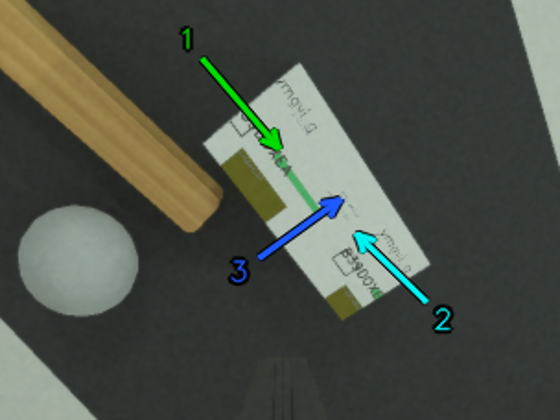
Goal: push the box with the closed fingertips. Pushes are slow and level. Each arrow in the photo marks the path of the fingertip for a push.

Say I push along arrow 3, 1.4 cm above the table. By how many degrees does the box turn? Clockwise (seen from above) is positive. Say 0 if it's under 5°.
-33
